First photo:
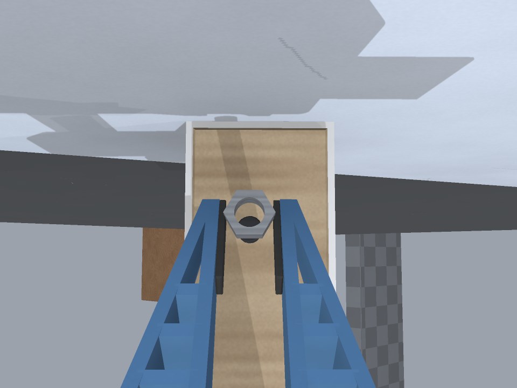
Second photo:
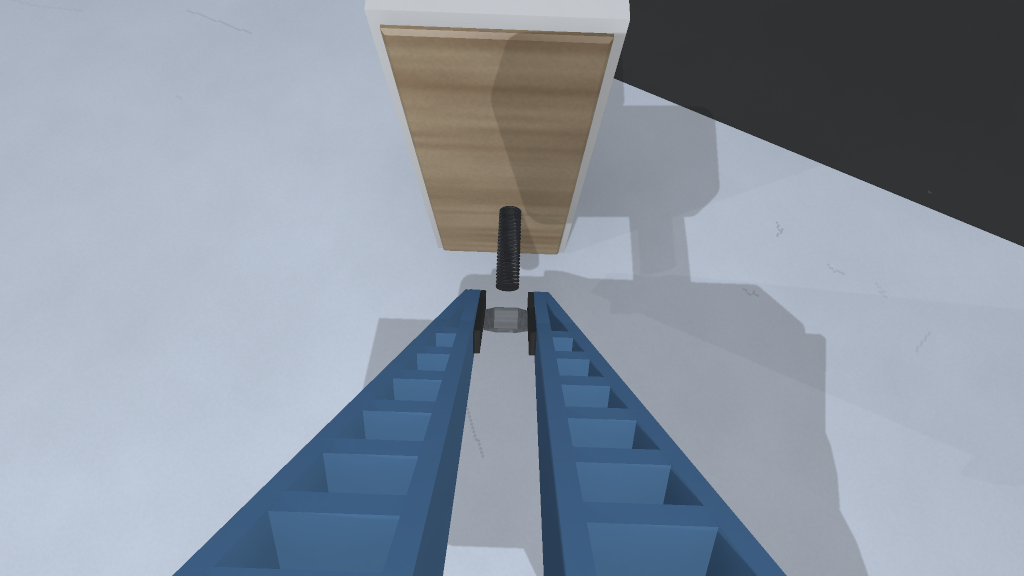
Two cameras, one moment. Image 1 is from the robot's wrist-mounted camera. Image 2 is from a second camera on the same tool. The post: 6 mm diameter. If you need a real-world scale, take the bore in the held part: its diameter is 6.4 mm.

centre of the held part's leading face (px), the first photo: [249, 217]
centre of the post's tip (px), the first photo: [249, 228]
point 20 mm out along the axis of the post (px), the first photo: [249, 224]
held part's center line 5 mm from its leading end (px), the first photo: [249, 212]
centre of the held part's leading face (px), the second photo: [506, 310]
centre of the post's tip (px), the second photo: [507, 287]
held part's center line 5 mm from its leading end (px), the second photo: [505, 330]
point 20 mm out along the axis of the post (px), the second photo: [504, 368]
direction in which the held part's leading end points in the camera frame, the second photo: [0.03, -0.98, 0.19]
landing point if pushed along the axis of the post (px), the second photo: [507, 290]
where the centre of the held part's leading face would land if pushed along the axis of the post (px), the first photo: [249, 218]

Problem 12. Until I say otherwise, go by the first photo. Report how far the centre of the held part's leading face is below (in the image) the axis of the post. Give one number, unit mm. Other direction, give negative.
-2.4

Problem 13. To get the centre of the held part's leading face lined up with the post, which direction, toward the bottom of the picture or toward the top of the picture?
down

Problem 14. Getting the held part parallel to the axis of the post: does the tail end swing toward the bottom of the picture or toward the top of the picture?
down

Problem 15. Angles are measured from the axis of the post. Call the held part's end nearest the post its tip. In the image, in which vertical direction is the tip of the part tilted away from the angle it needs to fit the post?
Down

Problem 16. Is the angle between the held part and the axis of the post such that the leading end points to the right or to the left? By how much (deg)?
right, 1 degree

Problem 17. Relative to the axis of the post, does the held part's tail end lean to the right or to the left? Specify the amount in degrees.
left, 1 degree

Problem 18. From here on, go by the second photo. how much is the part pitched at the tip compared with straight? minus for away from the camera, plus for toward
+9°

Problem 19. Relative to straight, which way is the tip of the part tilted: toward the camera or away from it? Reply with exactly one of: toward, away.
toward
